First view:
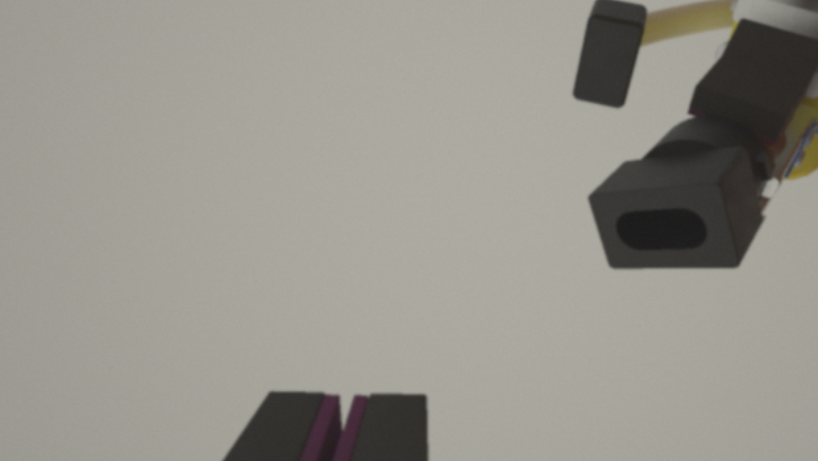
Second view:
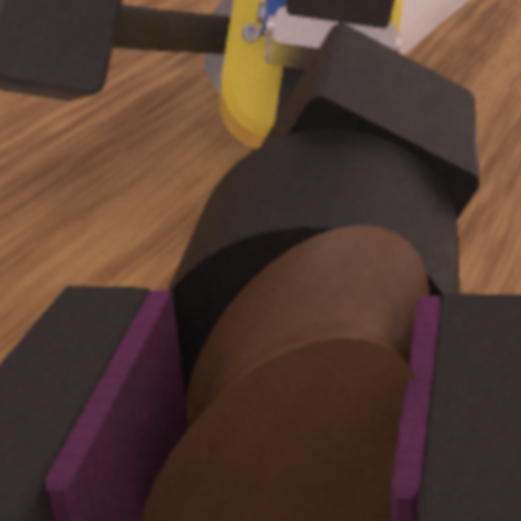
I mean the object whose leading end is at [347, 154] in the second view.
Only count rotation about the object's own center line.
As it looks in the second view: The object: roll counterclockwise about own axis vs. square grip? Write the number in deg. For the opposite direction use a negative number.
-31
